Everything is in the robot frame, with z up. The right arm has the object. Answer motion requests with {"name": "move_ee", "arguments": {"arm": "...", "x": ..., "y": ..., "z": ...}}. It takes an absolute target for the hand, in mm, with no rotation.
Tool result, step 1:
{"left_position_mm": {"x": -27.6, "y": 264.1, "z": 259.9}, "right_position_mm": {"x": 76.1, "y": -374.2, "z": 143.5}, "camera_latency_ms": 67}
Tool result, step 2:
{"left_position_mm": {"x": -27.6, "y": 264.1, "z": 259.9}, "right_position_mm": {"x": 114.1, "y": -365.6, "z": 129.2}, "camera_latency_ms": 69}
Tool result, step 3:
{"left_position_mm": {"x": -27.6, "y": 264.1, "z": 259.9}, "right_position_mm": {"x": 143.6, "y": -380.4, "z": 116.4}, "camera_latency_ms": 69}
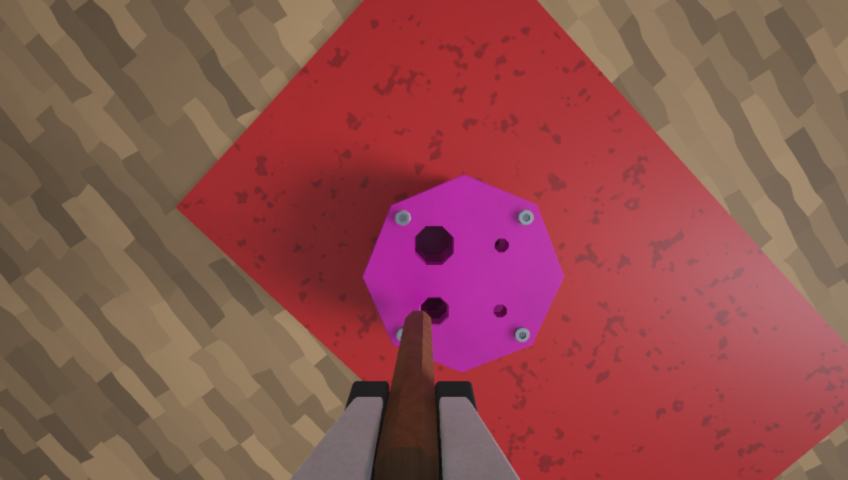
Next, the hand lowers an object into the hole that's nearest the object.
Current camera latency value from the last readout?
69 ms

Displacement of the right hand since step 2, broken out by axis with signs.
{"x": 29.5, "y": -14.8, "z": -12.8}
